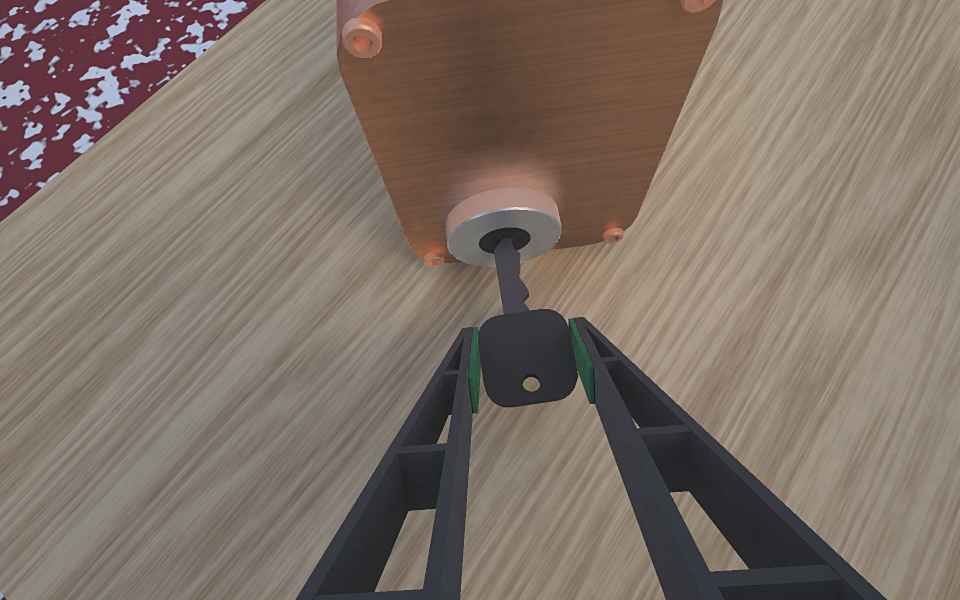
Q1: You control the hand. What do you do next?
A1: It's lined up and straight, so guide it straight in.
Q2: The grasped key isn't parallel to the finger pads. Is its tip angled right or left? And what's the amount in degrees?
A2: 4° left
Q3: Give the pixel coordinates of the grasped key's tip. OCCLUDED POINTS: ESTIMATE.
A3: [506, 240]
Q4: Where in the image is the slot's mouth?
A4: [504, 241]
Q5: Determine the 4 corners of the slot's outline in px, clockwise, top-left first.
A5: [488, 240], [520, 235], [520, 242], [489, 246]
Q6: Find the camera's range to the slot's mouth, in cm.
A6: 12.9 cm
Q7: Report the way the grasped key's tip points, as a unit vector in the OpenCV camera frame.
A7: [-0.13, -0.91, 0.39]
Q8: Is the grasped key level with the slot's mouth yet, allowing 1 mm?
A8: yes
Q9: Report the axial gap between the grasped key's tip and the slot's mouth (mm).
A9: 0.2
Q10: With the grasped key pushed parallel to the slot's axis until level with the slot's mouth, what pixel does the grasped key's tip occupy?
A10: [506, 240]
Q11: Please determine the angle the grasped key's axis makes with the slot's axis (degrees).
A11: 1
